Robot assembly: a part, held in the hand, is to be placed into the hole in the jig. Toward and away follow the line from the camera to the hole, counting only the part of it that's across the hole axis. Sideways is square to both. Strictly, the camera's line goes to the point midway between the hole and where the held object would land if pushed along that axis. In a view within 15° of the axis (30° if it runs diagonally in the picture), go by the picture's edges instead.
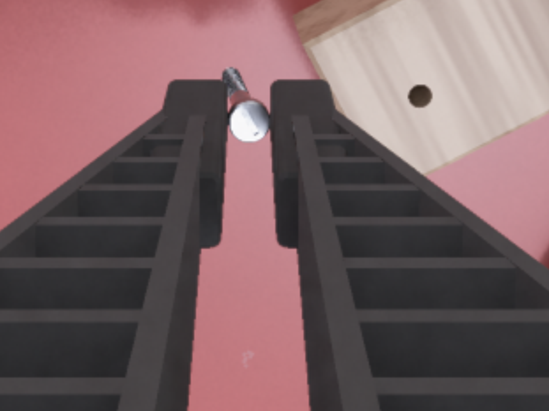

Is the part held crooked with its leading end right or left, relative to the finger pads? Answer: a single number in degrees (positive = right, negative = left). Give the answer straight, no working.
-6
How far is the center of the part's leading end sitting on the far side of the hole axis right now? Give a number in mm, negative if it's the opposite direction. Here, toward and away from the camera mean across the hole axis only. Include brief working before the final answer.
Leading end at (230, 76), hole at (420, 96)
Gap along the axis ≈ 0.3 mm
Pushed straight in, it lands at (230, 76)
Its miss has a component of 84.9 px towards the camera
Scale that way ≈ 6.35 px/mm
Offset = 84.9 / 6.35 = 13.4 mm
Answer: -13.4
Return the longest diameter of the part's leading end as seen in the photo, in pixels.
20
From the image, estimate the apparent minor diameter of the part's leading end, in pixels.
19
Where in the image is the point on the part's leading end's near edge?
(227, 67)
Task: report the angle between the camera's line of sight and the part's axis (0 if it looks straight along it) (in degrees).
15
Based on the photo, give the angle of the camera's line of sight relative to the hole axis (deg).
17
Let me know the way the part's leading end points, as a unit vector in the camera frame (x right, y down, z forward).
[-0.11, -0.17, 0.98]
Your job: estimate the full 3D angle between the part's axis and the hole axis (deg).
5
